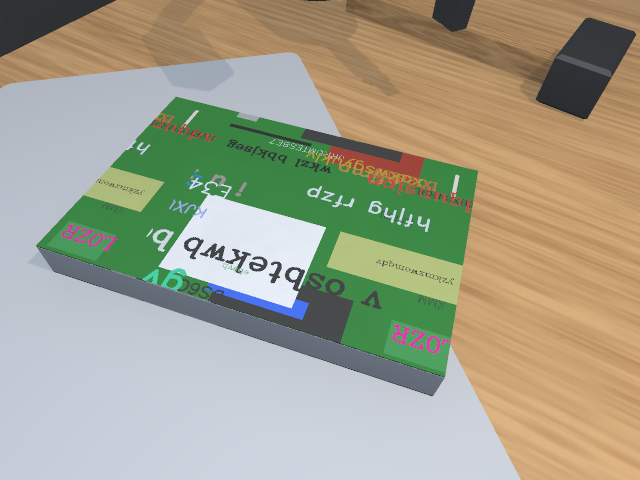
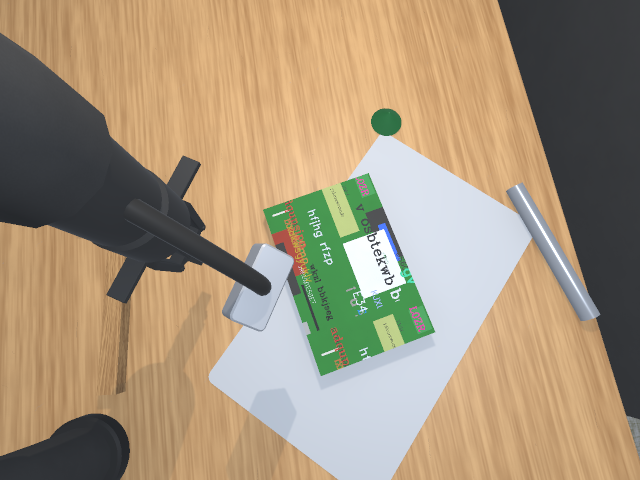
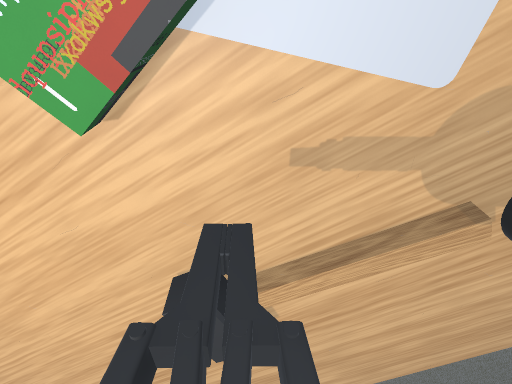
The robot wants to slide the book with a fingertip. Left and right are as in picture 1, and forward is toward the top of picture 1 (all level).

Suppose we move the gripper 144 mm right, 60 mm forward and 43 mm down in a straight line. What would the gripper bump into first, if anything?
The mallet
